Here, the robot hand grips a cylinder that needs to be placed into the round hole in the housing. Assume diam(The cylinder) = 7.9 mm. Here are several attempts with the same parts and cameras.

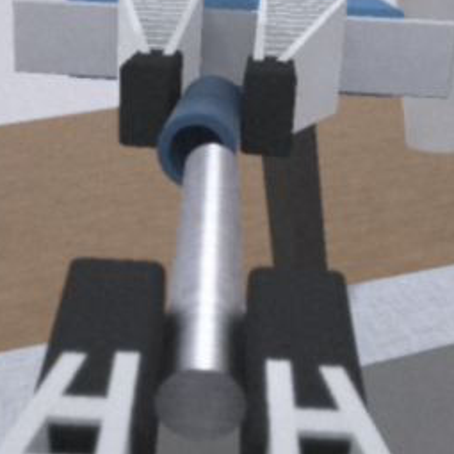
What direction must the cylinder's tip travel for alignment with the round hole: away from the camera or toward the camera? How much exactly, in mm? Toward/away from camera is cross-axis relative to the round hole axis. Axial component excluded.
Away, 1.4 mm
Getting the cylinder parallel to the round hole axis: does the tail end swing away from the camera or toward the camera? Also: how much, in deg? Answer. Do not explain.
Toward, 6 deg
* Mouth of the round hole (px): [196, 152]
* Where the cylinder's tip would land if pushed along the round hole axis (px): [217, 149]

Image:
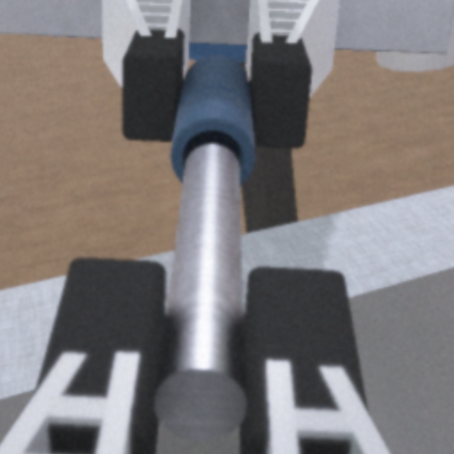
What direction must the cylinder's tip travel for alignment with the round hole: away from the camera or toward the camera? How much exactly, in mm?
0.0 mm
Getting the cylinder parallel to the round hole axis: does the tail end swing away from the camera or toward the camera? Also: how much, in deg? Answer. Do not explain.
0 deg
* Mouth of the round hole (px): [212, 158]
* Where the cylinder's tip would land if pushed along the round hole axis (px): [212, 158]

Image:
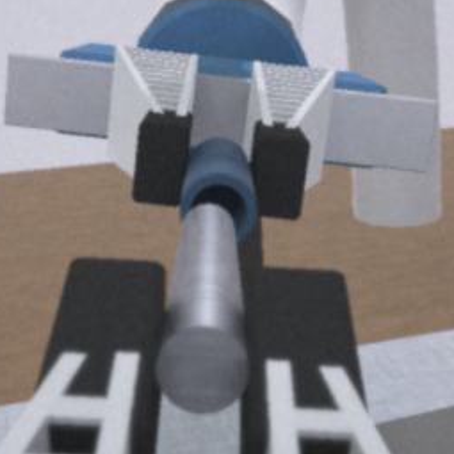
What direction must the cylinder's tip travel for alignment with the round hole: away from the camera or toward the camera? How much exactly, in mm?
Away, 0.1 mm
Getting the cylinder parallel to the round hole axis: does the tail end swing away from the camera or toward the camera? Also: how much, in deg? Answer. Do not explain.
Away, 3 deg
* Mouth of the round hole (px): [218, 211]
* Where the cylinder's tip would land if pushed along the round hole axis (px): [208, 210]
